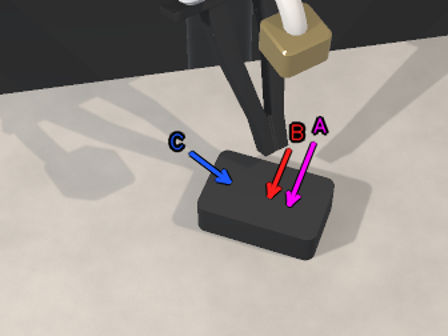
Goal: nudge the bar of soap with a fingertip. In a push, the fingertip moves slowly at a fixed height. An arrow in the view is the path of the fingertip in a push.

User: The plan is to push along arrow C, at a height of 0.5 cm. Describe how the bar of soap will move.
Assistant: It slides along with almost no turn.
